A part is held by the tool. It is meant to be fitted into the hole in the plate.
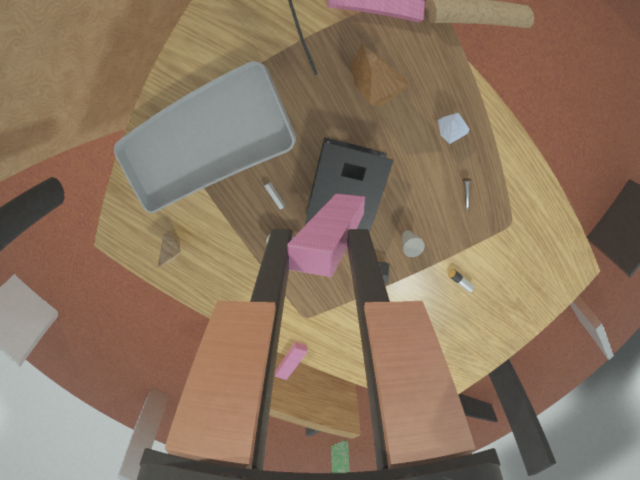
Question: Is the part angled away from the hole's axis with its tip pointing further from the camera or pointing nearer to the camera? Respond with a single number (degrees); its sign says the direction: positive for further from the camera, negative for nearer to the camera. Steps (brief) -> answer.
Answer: Tip at [350, 203]
50 mm back along its center line: [333, 226]
If it were straight, that would be at [357, 234]
The difference has a component of 12.6 px nearer to the camera
At about 1.43 px/mm, that's 12.6 / 1.43 = 8.8 mm
Its back end leans asin(8.8 / 50) = 10° that way, so its tip points further from the camera
Final answer: 10
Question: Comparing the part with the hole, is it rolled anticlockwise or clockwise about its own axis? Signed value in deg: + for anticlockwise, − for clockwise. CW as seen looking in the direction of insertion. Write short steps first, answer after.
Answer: Across its tip, its midline runs from [336, 202] to [363, 205]
Matched to the hole, that would run from [337, 199] to [362, 208]
So it's rolled about 13° anticlockwise
Final answer: 13
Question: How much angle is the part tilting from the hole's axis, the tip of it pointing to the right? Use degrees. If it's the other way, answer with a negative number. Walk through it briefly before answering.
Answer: Tip at [350, 203]
50 mm back along its center line: [333, 226]
If it were straight, that would be at [357, 234]
The difference has a component of 20.1 px to the left
At about 1.61 px/mm, that's 20.1 / 1.61 = 12.5 mm
Its back end leans asin(12.5 / 50) = 14° that way, so its tip points to the right
Final answer: 14
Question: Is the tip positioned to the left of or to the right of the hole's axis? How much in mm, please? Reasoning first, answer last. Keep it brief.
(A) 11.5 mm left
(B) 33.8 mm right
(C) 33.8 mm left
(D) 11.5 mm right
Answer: Tip at [350, 203], hole at [353, 171]
Gap along the axis ≈ 72.6 mm
Pushed straight in, it lands at [343, 176]
Its miss has a component of 11.5 px to the left
Scale that way ≈ 1.0 px/mm
Offset = 11.5 / 1.0 = 11.5 mm
Final answer: A
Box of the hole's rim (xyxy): [340, 162, 366, 181]
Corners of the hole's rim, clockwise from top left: [344, 162], [366, 167], [362, 181], [340, 176]
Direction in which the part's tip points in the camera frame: [0.29, -0.39, 0.87]
